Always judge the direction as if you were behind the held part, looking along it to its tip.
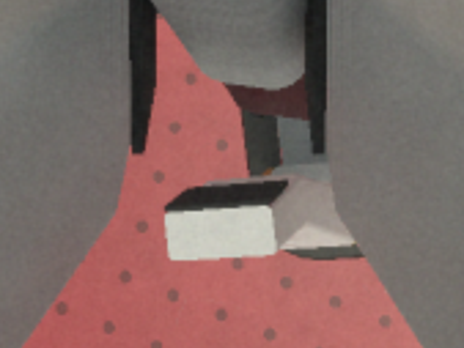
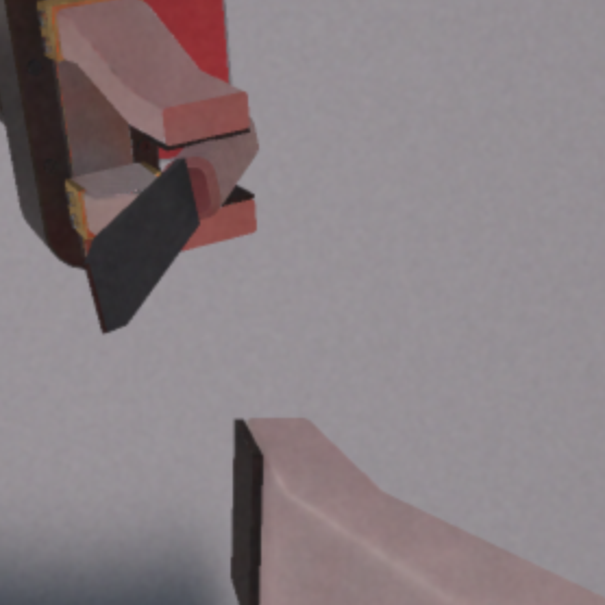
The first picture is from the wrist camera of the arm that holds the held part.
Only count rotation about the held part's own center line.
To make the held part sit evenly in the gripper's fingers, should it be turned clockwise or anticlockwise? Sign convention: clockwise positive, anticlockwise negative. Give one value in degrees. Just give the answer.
-8

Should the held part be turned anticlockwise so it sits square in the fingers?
yes

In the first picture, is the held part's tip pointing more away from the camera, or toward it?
away
